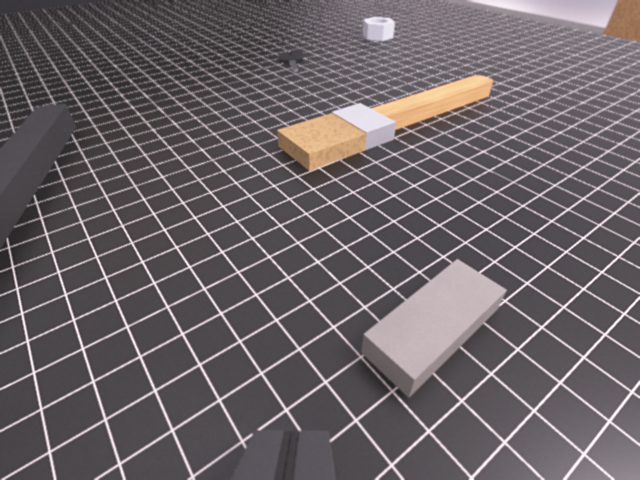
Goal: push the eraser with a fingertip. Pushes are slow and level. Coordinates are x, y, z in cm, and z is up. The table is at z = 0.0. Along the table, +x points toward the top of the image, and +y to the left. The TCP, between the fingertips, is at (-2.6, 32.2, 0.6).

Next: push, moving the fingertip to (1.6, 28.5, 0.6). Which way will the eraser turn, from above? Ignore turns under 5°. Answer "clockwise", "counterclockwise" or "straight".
clockwise
